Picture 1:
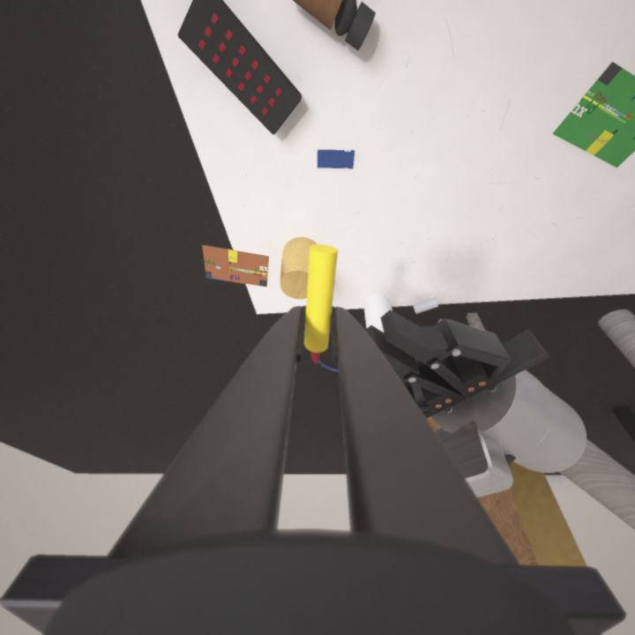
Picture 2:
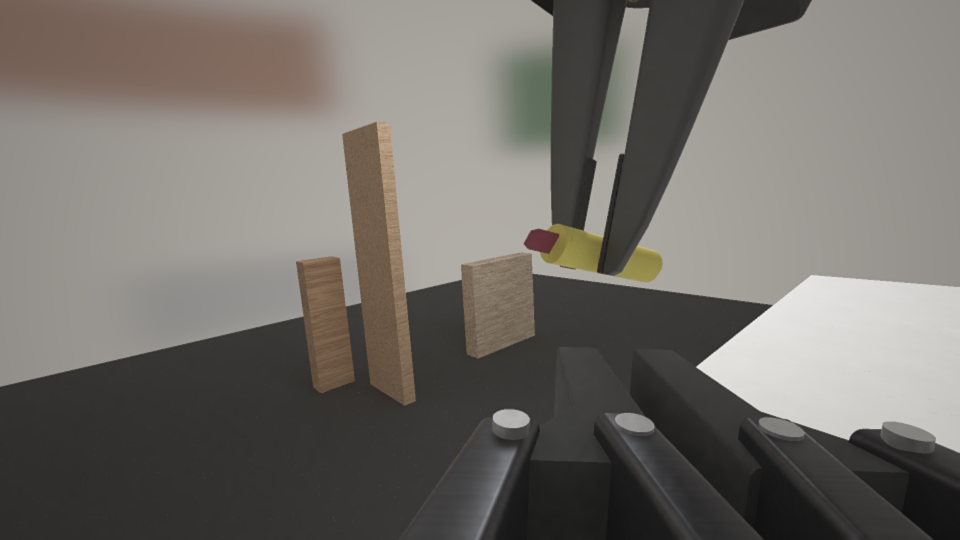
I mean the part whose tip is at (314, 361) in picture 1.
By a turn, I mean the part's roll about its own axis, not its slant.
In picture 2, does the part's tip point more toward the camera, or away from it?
Toward
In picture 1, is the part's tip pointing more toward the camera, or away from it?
Away
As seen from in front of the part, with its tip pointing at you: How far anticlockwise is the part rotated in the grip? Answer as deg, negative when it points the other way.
-28
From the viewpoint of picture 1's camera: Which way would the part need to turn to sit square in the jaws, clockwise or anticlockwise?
Clockwise
